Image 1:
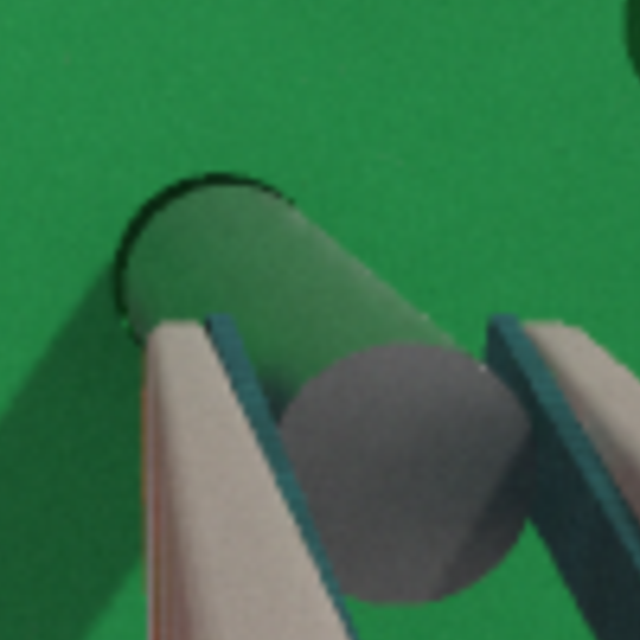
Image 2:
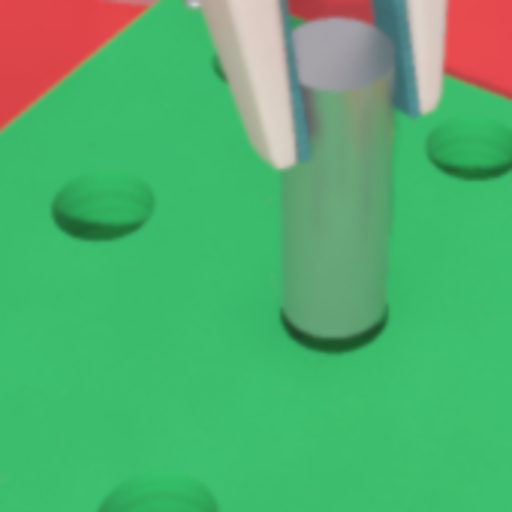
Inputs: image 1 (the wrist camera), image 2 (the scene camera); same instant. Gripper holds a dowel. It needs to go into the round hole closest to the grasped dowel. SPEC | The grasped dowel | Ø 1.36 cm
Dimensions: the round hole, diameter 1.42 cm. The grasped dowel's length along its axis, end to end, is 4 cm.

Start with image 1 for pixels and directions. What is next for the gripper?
It's lined up and straight, so slide it straight in.
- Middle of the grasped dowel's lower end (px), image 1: (227, 285)
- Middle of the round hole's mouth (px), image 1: (216, 276)
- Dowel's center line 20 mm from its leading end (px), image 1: (302, 366)
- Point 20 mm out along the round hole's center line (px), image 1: (289, 356)
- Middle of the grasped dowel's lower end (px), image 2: (334, 297)
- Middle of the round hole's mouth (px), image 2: (334, 312)
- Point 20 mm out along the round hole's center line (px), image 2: (335, 197)
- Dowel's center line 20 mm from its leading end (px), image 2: (335, 182)
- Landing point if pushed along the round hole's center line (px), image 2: (333, 312)
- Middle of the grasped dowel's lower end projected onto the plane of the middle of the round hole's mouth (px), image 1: (218, 276)
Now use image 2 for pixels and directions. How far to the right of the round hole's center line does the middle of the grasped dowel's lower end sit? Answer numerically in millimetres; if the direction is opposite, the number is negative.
-0.1
